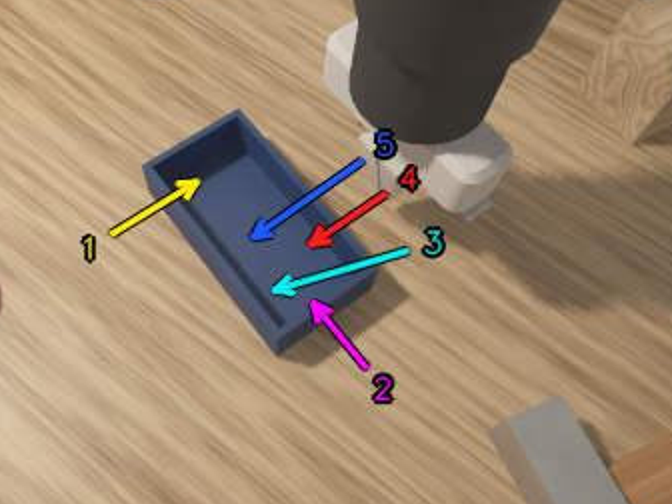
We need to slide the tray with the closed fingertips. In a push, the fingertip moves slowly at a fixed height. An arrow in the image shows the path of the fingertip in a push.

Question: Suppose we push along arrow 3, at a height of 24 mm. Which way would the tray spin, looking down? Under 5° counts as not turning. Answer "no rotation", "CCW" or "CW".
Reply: CW

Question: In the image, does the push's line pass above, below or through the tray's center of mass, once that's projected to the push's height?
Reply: Below it

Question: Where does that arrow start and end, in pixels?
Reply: From (406, 251) to (275, 290)
